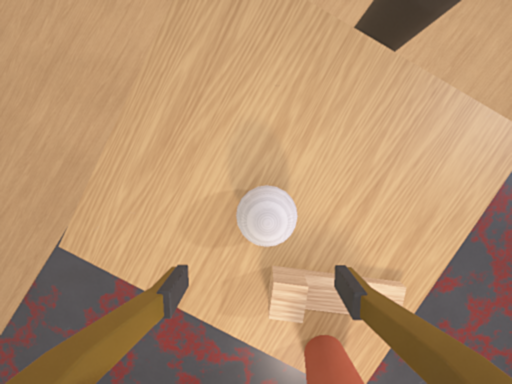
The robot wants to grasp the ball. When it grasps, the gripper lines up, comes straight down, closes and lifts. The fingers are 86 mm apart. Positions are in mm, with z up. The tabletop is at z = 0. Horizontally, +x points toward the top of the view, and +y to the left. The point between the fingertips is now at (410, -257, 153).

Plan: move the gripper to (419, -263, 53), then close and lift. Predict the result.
It slips out of the fingers as they lift.
